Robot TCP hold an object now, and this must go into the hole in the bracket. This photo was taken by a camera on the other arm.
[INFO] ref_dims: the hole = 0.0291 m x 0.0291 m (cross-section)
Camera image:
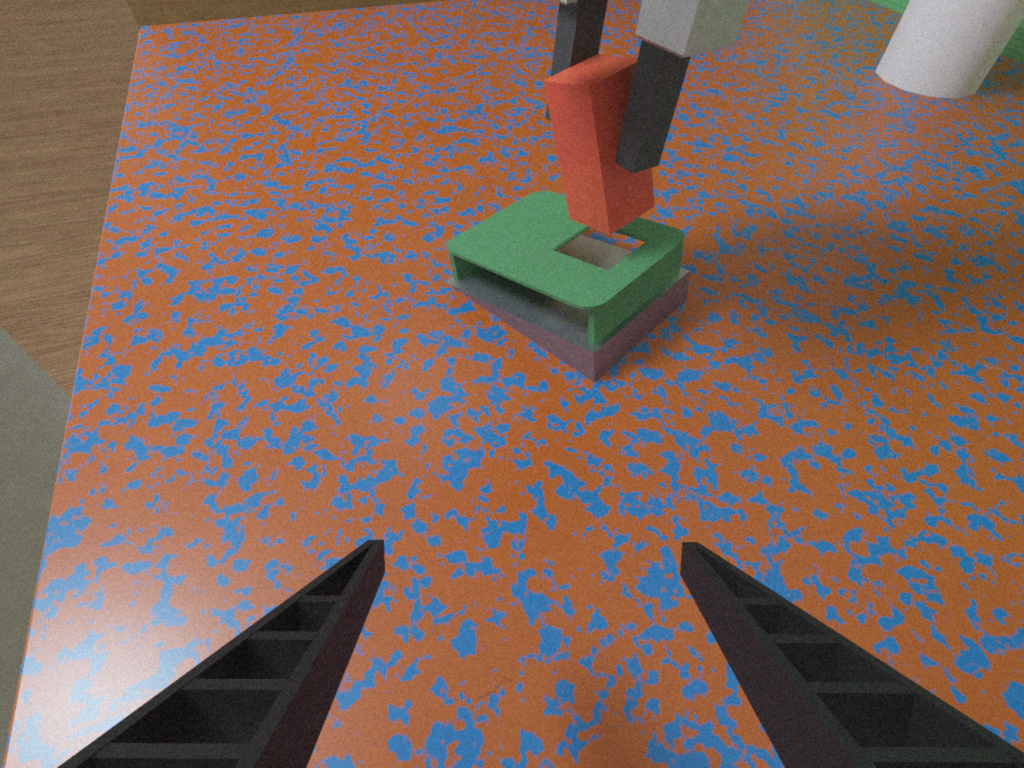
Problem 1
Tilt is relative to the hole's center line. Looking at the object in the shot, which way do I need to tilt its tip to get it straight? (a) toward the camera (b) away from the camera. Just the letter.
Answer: a
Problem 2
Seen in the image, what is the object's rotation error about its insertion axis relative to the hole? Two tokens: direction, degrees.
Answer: clockwise 11
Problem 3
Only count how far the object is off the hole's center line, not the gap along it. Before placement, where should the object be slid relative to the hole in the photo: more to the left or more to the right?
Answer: It should be slid more to the left.
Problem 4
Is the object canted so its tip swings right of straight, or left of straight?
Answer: Right
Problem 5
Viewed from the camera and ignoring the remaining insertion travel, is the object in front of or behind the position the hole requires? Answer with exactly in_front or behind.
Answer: behind
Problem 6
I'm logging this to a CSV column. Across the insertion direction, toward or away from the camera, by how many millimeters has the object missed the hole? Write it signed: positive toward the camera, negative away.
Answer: -3.1
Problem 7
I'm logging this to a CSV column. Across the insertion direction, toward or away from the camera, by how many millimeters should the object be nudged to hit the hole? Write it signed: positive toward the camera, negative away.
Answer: 3.1
